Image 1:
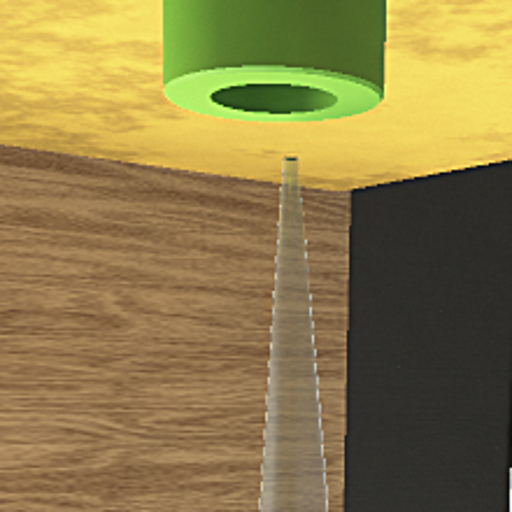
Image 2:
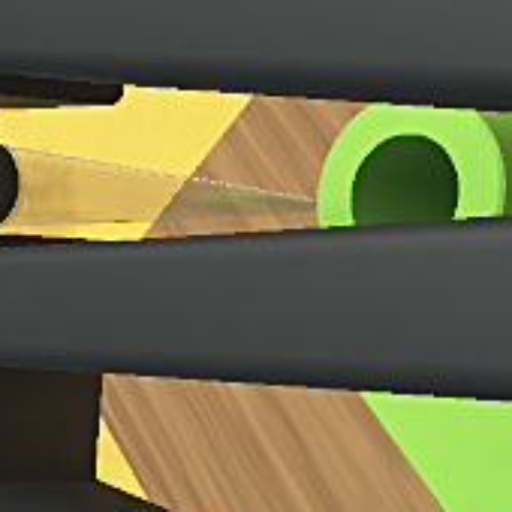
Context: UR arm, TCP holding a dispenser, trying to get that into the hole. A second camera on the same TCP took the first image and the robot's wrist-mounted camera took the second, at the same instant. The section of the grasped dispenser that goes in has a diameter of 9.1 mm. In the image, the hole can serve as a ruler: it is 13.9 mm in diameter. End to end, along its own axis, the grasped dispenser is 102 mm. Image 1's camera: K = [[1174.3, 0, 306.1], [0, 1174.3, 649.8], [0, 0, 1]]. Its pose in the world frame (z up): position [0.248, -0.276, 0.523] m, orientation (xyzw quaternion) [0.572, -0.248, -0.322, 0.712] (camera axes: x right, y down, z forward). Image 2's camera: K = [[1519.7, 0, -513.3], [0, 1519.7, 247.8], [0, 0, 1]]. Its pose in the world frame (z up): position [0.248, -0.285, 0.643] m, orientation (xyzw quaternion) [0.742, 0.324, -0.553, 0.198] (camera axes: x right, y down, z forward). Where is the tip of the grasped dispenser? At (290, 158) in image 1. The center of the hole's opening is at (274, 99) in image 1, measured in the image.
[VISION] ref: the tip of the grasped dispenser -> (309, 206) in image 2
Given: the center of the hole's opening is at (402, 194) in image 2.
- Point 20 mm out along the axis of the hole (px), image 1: (272, 292)
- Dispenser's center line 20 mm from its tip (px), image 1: (292, 337)
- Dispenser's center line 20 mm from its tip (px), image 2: (174, 197)
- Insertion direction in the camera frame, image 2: [0.95, 0.06, 0.31]
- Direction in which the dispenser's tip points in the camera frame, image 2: [0.94, 0.04, 0.34]
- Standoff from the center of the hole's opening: 4.6 mm
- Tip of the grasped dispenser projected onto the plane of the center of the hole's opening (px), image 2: (340, 209)
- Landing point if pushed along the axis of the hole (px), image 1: (291, 116)

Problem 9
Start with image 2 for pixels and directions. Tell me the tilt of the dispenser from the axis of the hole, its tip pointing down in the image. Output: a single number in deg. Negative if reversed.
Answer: -1

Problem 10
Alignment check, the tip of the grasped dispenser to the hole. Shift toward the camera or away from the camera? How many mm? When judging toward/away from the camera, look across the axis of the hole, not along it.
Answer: 8.0 mm toward

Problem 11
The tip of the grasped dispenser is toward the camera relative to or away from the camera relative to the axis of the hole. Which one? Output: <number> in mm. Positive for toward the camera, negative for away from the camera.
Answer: -8.0

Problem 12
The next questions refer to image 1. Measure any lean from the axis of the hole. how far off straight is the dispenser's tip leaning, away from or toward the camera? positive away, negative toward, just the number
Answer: +2°

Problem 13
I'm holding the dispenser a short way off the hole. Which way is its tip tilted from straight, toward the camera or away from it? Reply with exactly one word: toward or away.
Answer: away
